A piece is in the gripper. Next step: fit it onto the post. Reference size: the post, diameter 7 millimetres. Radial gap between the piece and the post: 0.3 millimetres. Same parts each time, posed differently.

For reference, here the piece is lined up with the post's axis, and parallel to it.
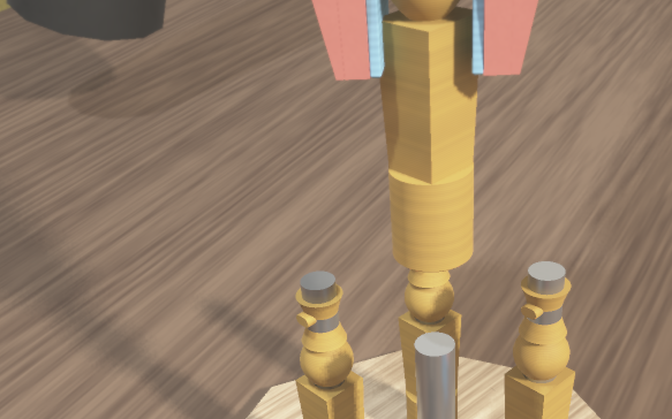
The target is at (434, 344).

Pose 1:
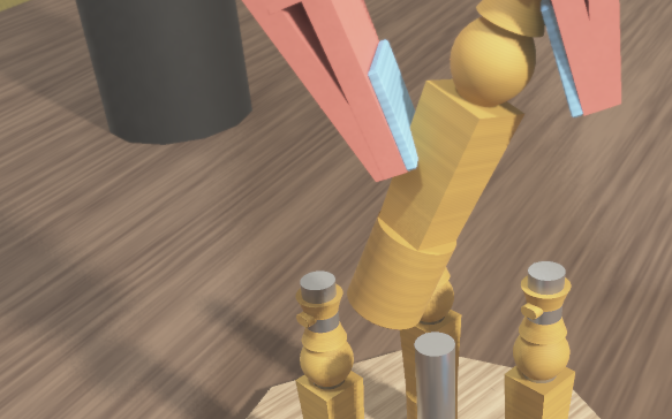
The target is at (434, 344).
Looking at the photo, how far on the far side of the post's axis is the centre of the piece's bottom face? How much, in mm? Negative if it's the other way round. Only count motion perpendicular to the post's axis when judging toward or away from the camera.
-4
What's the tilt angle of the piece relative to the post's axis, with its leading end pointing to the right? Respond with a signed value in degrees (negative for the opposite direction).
-23
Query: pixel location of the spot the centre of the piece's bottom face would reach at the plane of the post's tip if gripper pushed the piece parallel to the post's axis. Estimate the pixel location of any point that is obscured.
(387, 359)

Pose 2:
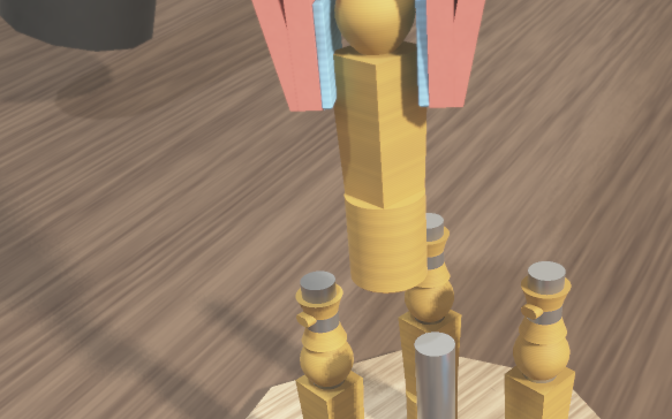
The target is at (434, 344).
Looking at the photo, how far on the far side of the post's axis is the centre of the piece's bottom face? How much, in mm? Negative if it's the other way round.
+2
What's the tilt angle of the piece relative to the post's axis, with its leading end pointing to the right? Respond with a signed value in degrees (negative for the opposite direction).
0
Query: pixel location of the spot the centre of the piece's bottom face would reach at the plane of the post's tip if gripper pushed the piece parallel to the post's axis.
(392, 337)

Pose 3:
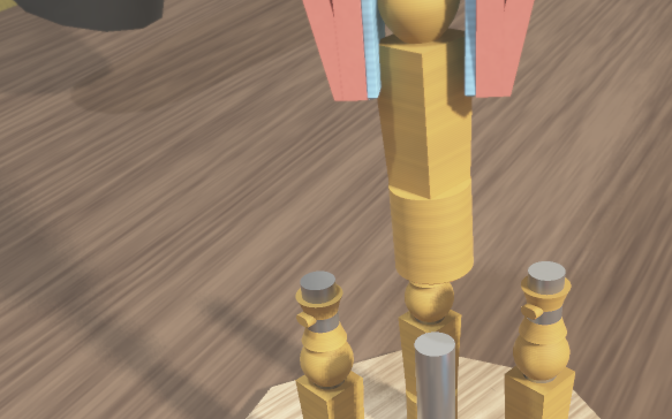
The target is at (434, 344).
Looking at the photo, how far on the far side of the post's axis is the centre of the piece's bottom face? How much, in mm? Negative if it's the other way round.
+2
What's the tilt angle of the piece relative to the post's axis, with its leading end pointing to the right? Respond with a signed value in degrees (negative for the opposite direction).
+2
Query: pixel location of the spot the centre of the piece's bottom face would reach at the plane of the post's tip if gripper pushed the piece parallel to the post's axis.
(435, 336)

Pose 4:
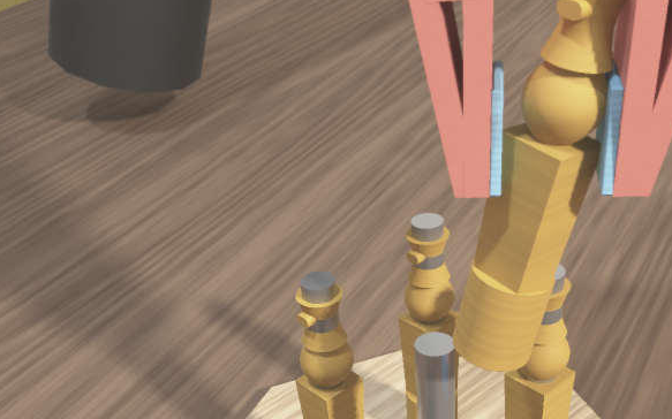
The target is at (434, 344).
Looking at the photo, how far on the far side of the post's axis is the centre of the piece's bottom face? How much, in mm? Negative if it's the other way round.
-6
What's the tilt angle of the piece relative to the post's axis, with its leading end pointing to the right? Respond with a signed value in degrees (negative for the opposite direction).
-12
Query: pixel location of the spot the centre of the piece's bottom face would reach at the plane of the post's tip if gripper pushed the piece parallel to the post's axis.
(490, 365)

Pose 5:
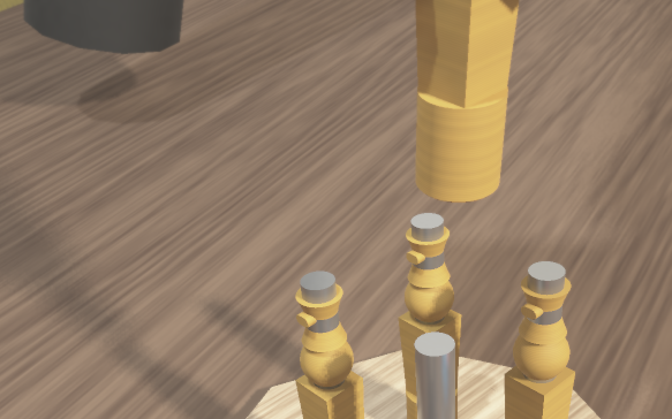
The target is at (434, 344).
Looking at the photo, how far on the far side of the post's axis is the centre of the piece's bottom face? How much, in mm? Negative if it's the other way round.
+1
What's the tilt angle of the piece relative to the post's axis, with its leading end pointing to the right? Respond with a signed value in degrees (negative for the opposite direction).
-3
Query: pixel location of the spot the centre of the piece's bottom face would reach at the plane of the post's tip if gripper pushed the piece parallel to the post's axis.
(457, 338)

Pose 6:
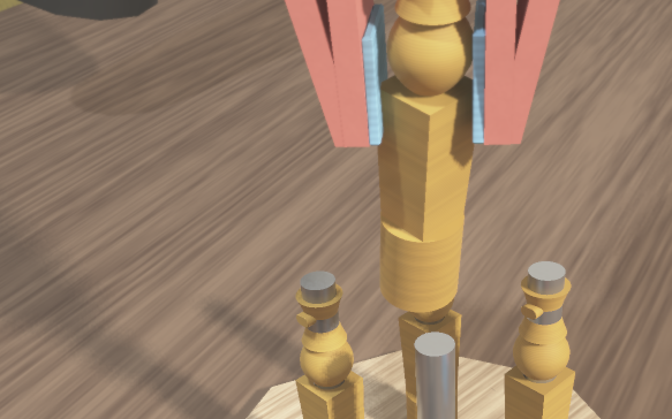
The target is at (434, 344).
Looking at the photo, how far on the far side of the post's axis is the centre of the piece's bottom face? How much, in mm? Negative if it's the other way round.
0
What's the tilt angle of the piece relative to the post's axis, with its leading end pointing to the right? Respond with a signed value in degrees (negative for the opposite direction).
-4
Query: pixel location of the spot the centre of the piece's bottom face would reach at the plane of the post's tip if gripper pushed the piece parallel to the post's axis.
(420, 343)

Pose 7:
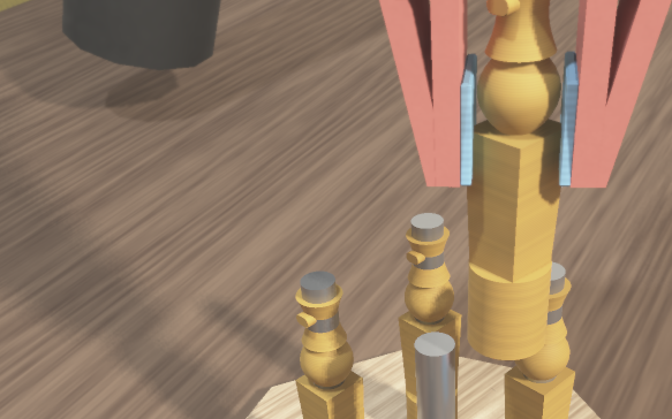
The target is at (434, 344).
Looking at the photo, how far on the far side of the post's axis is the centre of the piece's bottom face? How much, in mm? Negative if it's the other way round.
-2
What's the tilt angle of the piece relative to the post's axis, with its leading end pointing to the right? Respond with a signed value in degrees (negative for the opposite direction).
-1
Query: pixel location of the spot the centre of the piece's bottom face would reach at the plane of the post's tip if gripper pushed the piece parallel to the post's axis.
(505, 352)
